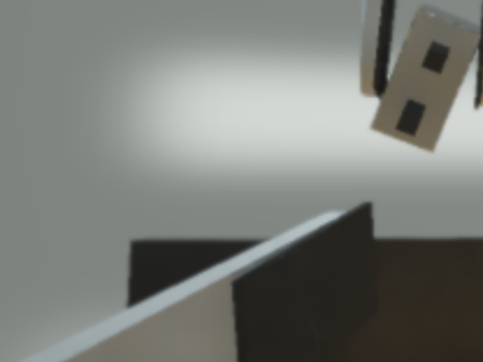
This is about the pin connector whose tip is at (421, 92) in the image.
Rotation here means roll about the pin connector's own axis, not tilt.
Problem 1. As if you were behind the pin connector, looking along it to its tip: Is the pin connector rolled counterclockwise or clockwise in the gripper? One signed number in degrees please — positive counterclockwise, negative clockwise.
+17
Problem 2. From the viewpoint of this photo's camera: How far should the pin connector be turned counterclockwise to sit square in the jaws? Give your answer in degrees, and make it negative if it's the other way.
+17
